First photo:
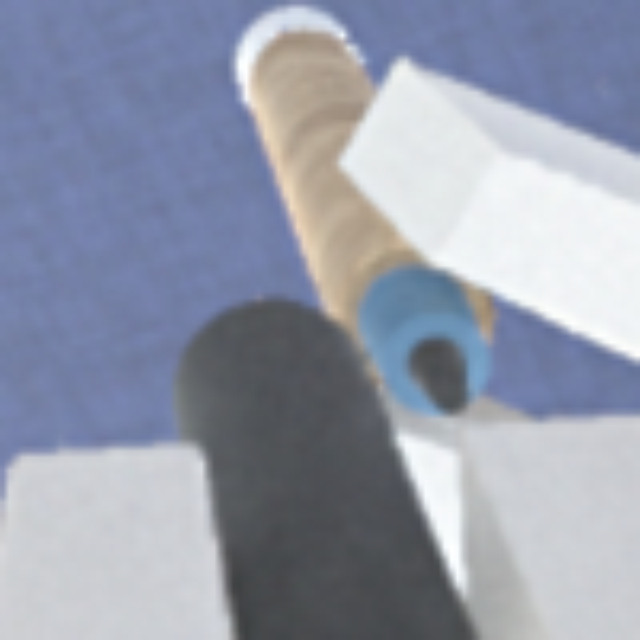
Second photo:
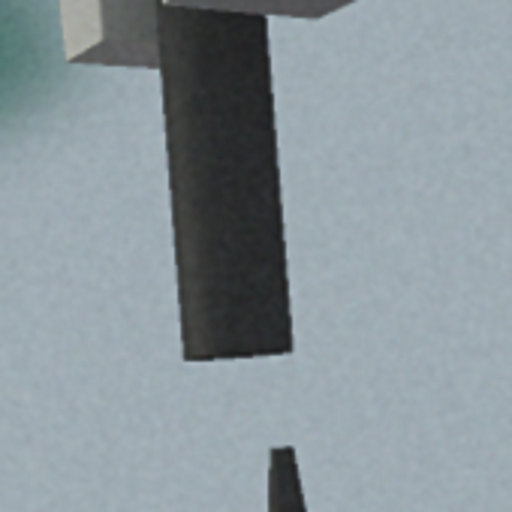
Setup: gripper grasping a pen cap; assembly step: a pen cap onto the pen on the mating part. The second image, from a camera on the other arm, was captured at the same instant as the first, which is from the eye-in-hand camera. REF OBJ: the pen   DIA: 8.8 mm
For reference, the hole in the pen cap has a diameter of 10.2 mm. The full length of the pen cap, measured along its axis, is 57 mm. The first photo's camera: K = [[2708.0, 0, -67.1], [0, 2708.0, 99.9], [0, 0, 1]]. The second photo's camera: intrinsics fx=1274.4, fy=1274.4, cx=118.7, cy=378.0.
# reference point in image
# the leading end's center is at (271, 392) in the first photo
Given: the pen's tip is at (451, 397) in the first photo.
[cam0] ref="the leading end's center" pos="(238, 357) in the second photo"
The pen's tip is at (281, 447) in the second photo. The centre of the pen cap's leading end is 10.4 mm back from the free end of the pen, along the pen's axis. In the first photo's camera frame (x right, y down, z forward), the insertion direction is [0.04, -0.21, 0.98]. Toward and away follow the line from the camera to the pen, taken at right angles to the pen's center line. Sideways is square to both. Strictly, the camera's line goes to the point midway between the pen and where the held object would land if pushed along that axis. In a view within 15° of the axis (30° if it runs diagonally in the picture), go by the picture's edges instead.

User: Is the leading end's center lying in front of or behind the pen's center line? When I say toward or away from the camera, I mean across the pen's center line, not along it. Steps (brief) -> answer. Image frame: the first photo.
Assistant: The first photo: leading end at (271, 392), pen at (451, 397)
The second photo: leading end at (238, 357), pen at (281, 447)
Let g be the gap along the axis, d the offset away from the first photo's camera, and s the offset to the right in the first photo
s ≈ -11.4 mm
In the first photo it looks -5.1 mm out along the axis: 0.35 g + 0.93 d + 0.08 s = -5.1
In the second photo it looks 11.0 mm out along the axis: 1.0 g - 0.03 d - 0.02 s = 11.0
Solving: g = 10.5 mm, d = -8.5 mm
So: in front
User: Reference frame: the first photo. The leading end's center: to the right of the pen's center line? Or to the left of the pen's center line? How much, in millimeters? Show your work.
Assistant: Leading end at (271, 392), pen at (451, 397)
Gap along the axis ≈ 10.4 mm
Pushed straight on, it lands at (258, 345)
Its miss has a component of 162.8 px to the left
Scale that way ≈ 14.29 px/mm
Offset = 162.8 / 14.29 = 11.4 mm
So: 11.4 mm left
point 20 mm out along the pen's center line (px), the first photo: (498, 498)
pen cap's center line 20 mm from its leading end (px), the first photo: (301, 498)
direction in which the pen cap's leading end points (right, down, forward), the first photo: [0.03, -0.21, 0.98]
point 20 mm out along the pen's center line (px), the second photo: (265, 262)
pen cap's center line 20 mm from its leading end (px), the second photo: (225, 189)
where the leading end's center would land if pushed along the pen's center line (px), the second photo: (246, 445)
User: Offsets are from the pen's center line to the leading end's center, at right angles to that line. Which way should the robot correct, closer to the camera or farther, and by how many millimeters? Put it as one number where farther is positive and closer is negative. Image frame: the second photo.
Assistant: -13.6 mm
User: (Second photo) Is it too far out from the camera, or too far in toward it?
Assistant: Too far out from the camera, 13.6 mm.
